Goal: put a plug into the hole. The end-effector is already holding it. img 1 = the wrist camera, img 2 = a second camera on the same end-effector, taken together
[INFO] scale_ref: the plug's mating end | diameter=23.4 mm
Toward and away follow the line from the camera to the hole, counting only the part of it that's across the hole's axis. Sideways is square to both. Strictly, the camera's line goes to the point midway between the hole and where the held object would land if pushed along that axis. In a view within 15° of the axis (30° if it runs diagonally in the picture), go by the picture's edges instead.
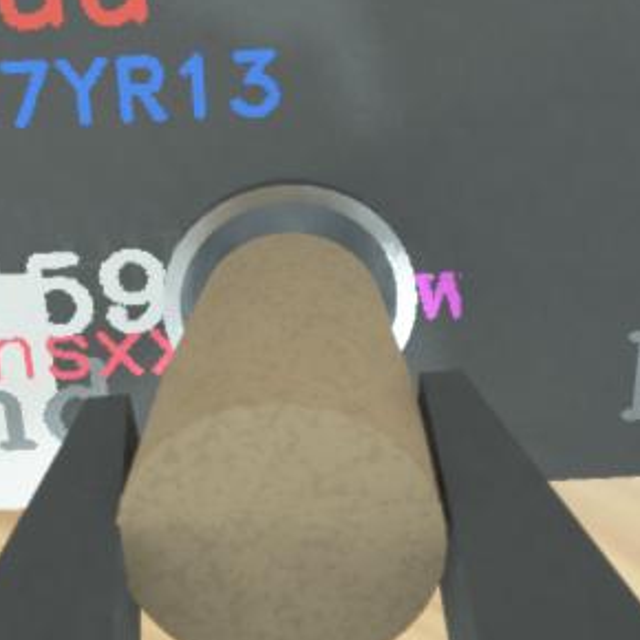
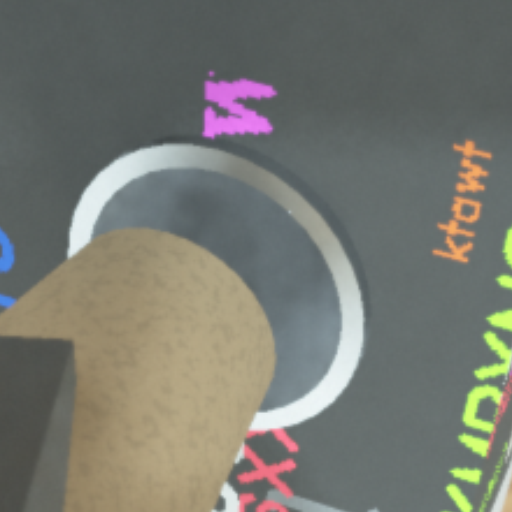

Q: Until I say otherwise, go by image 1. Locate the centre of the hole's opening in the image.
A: (289,304)
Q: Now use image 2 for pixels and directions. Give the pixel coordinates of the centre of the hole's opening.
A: (211,298)
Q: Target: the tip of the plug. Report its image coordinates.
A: (169,329)
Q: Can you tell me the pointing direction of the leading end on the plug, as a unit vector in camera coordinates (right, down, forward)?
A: [0.36, -0.68, 0.64]
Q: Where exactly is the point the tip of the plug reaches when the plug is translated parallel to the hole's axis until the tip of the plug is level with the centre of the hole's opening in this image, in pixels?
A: (198,295)
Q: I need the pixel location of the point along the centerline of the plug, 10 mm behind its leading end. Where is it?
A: (114,401)
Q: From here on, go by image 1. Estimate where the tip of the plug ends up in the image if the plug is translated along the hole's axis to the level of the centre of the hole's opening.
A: (288,294)
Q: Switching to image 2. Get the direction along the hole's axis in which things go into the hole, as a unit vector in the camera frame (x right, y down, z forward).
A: [0.36, -0.63, 0.69]
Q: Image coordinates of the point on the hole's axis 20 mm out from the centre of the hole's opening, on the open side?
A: (105,427)
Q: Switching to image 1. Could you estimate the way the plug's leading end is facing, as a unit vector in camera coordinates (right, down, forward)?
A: [0.04, -0.42, 0.91]
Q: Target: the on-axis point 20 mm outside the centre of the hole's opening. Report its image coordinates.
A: (299,394)
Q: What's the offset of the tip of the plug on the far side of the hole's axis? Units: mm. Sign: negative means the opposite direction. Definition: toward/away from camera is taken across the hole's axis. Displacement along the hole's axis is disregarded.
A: -1
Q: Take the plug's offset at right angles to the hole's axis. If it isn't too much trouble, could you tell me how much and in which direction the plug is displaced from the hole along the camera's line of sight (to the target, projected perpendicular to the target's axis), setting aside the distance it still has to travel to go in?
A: 1 mm toward the camera
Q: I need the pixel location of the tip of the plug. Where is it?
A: (291,318)
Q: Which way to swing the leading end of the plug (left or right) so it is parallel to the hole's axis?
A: Left
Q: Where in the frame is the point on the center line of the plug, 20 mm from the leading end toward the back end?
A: (286,416)
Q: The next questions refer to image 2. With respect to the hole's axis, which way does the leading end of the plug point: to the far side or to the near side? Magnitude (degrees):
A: 4 deg to the near side
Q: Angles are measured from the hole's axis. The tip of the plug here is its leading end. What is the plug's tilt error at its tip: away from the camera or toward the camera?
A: The tip is off by 4° toward the camera.
